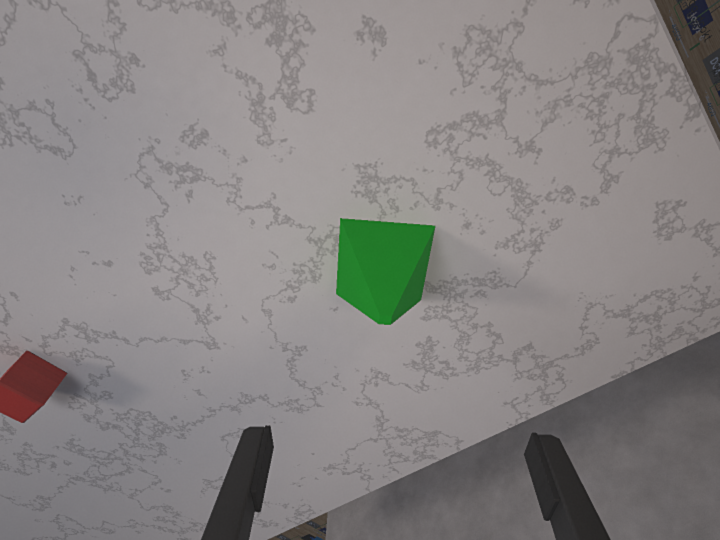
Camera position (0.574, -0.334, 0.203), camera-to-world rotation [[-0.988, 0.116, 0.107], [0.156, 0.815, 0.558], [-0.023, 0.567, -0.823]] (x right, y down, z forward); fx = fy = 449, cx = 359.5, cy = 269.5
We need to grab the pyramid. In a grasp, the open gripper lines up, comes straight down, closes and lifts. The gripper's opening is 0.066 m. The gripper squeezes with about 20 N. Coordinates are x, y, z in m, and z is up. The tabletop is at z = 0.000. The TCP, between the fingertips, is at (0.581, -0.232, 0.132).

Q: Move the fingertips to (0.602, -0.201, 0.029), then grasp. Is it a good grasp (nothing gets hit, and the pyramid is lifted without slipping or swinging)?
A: Yes

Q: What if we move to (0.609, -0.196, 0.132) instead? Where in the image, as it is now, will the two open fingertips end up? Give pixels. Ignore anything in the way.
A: (215, 513) and (427, 520)

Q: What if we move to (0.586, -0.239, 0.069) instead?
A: (286, 275) and (466, 280)

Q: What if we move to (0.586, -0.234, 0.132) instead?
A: (250, 432) and (505, 439)

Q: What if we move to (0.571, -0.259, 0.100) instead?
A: (302, 275) and (535, 281)

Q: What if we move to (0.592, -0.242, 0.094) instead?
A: (252, 315) and (459, 321)

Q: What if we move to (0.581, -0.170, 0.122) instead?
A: (323, 516) and (510, 522)

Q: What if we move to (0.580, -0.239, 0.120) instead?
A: (276, 380) and (517, 387)
